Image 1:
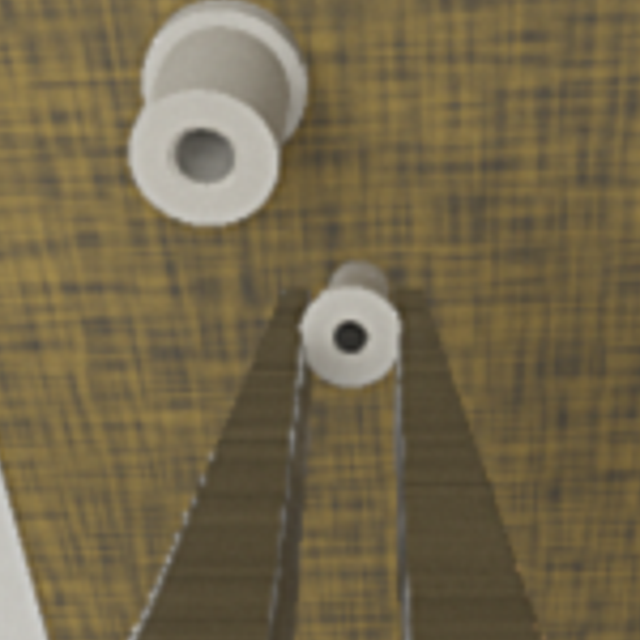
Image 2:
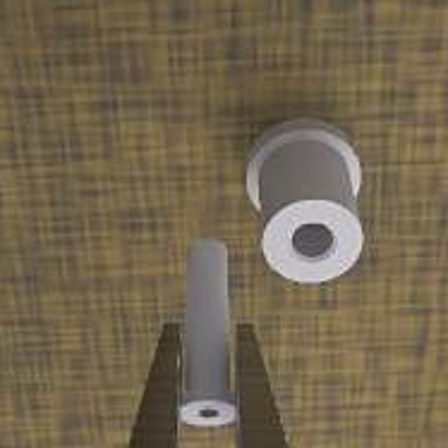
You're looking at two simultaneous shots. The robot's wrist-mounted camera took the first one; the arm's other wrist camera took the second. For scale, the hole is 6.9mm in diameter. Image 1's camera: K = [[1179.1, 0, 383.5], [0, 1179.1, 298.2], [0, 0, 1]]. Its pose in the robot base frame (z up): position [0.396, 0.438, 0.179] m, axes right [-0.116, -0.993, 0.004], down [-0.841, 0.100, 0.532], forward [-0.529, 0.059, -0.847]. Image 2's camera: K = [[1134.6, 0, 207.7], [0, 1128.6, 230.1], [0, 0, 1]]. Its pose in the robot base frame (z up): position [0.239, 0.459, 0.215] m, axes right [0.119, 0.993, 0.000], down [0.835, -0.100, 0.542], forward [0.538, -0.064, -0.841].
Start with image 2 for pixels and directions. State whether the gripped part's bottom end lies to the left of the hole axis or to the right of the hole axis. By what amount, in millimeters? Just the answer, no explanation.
17 mm left
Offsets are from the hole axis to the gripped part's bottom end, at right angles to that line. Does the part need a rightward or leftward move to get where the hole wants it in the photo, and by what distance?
Rightward, 17 mm
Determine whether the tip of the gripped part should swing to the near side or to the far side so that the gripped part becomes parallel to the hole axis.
Far side
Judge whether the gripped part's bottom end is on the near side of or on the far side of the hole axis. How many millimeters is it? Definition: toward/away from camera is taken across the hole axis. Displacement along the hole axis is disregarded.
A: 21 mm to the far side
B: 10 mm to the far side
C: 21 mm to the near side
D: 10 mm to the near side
D
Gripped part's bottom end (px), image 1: (358, 290)
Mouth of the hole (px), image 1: (203, 159)
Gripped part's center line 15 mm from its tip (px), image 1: (354, 314)
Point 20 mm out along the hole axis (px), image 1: (177, 249)
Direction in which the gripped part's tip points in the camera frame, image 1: [0.00, -0.15, 0.99]
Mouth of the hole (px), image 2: (312, 242)
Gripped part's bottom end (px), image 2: (206, 250)
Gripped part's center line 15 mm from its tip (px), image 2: (207, 338)
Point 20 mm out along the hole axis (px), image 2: (323, 315)
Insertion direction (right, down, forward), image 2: [0.00, -0.54, 0.84]
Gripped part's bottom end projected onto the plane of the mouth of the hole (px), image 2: (206, 200)
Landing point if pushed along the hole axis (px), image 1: (360, 224)
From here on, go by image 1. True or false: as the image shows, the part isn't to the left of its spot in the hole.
True
